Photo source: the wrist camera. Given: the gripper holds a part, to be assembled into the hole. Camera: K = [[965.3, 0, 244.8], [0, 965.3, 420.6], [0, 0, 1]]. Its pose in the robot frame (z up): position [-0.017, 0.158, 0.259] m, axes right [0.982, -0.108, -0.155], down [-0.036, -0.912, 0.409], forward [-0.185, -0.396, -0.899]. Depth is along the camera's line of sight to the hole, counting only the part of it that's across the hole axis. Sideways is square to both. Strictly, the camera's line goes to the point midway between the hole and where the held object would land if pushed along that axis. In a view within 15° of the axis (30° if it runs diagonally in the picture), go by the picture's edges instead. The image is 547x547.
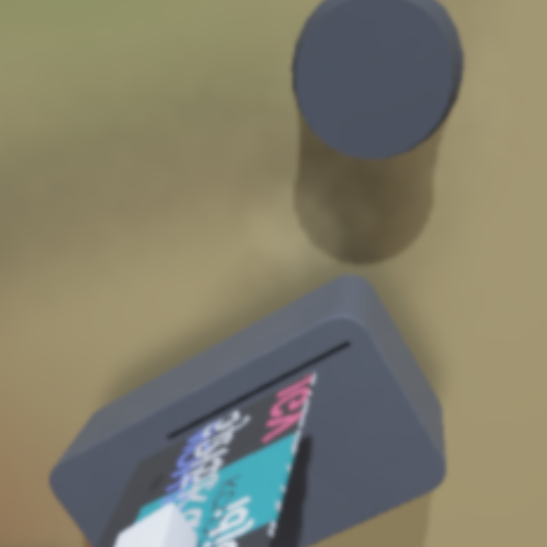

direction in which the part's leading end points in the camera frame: [0.19, -0.53, 0.82]

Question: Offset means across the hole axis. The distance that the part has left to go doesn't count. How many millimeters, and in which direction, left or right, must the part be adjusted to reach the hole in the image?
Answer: 4.8 mm, right

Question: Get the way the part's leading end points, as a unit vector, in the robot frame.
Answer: [0.06, 0.14, -0.99]

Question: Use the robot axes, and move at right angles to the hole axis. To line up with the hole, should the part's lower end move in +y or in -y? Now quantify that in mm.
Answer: +y, 2.1 mm

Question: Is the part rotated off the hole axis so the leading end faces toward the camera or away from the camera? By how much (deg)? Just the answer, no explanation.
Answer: toward, 9°
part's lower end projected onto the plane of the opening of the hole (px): [230, 401]
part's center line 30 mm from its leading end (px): [193, 493]
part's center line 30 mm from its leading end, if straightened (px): [198, 477]
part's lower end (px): [222, 420]

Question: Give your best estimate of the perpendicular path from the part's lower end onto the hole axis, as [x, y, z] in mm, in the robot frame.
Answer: [6.5, 2.1, 0.0]
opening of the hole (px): [255, 392]
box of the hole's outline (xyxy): [168, 342, 348, 439]
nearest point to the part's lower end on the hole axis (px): [247, 411]

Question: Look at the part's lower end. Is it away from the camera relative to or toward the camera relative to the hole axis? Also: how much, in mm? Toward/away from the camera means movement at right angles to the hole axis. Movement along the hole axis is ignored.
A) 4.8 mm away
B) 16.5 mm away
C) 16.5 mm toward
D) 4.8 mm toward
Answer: A

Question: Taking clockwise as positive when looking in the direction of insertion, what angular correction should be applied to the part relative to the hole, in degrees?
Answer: 2°

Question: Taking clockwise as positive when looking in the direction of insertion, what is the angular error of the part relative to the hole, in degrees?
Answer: -2°
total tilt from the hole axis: 9°
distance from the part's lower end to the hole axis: 6.8 mm
